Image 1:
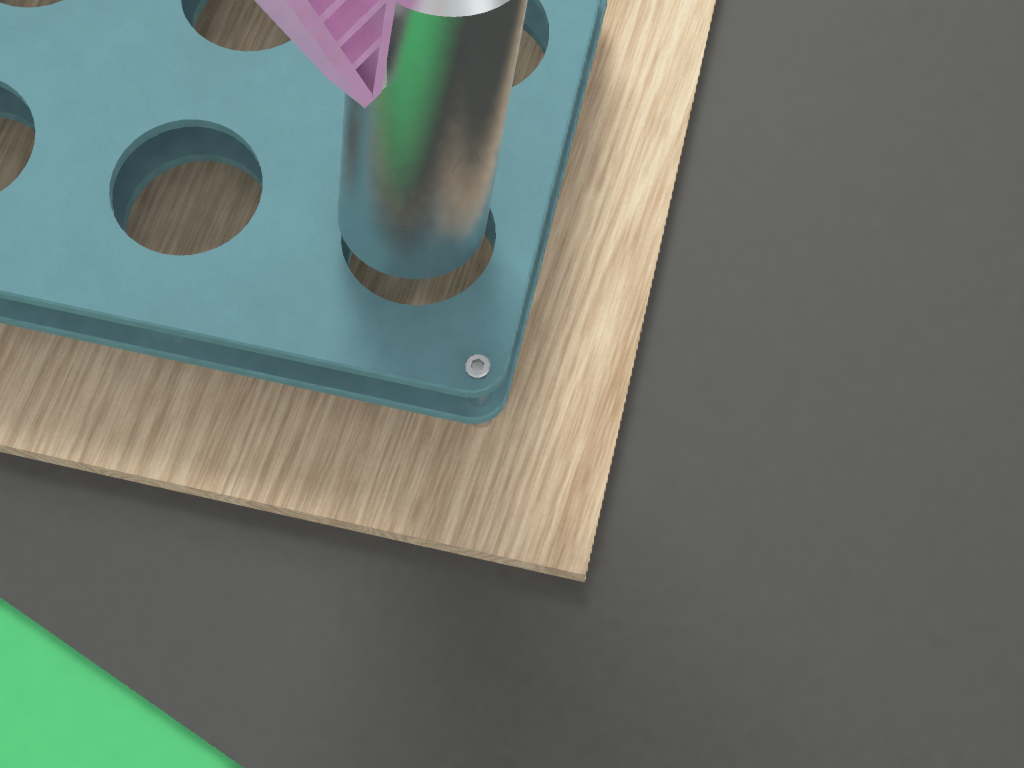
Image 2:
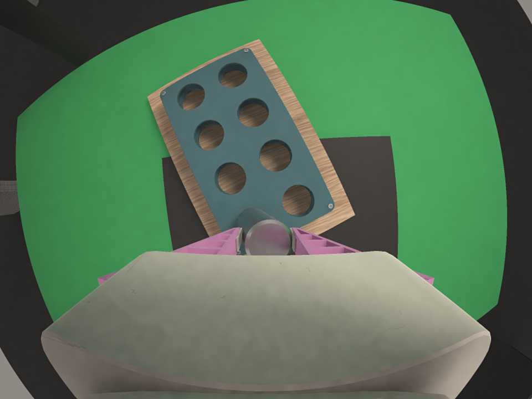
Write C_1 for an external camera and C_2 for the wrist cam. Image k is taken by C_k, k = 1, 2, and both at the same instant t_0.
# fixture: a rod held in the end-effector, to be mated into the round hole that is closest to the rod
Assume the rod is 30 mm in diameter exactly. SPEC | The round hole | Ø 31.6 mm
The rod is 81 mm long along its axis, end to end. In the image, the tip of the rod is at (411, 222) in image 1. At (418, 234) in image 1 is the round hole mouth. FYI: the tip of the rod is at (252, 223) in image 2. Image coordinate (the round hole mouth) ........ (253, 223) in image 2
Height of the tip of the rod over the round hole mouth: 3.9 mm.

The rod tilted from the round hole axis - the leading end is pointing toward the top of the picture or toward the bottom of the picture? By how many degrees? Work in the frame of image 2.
0 degrees

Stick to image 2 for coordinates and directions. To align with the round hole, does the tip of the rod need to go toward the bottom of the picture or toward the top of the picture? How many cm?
down, 0.14 cm

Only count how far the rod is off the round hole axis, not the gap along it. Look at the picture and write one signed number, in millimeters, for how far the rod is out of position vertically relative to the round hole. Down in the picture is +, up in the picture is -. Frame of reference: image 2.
-1.4 mm
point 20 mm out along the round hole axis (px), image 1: (412, 187)
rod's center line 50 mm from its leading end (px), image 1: (431, 60)
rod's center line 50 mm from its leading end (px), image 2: (261, 234)
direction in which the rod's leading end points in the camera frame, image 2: [-0.19, -0.06, 0.98]
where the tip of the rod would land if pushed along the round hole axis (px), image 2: (252, 222)
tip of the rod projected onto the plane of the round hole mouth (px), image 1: (412, 231)
